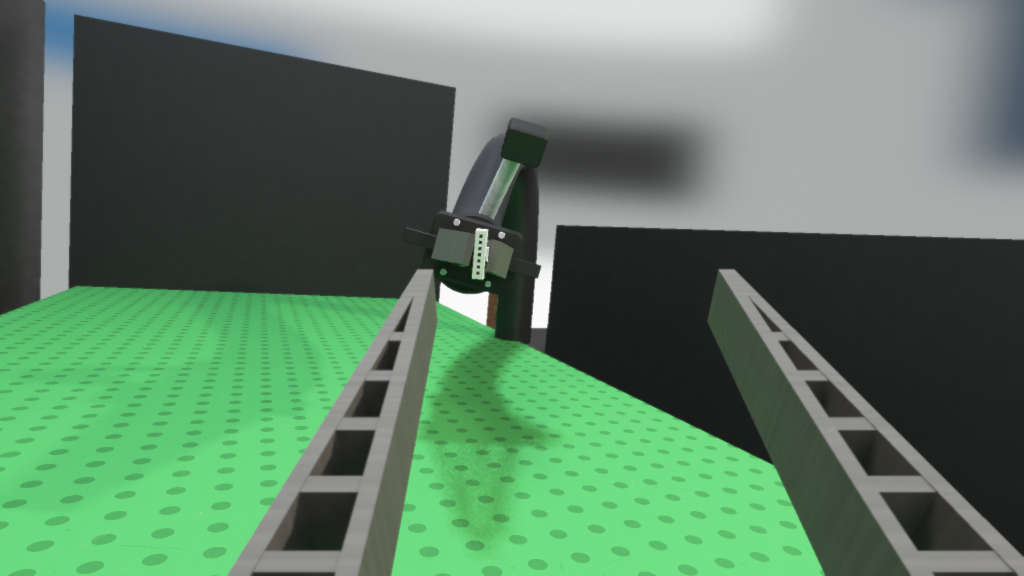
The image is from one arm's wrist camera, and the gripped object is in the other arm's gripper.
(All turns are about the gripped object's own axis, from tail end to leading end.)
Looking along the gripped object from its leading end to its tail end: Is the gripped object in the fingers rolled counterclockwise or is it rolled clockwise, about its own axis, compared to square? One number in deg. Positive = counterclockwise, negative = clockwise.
11
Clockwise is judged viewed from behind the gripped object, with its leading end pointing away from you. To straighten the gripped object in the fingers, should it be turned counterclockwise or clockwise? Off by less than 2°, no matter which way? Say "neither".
counterclockwise
